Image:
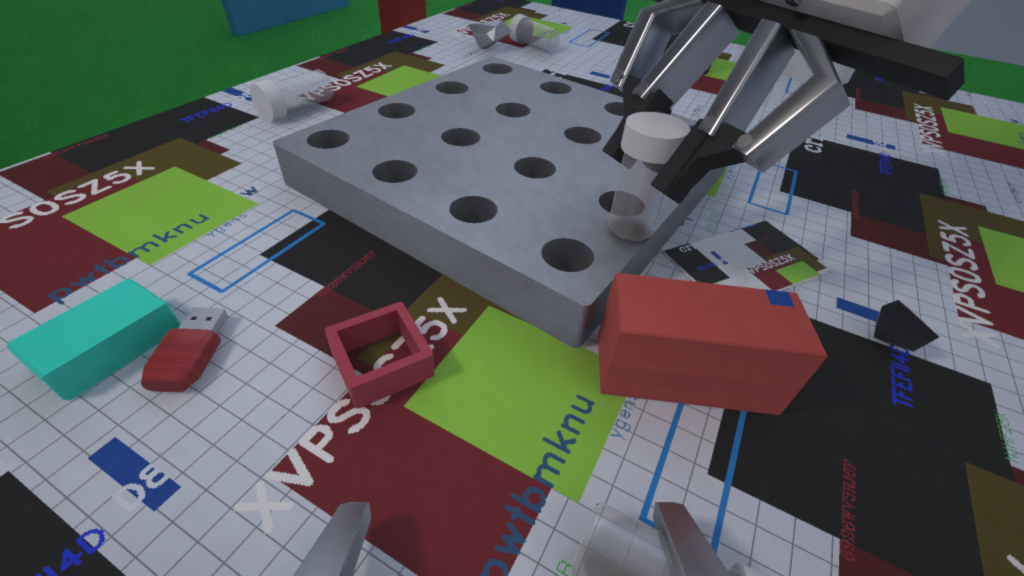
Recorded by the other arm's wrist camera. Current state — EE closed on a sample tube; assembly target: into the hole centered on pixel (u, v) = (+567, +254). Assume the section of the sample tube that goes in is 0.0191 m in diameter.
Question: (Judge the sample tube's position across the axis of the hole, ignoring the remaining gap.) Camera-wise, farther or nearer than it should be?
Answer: Farther

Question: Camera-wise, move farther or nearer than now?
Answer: Nearer

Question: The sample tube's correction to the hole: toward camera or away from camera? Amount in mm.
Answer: Toward camera, 25.7 mm.

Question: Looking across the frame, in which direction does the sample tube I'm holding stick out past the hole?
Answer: To the right.
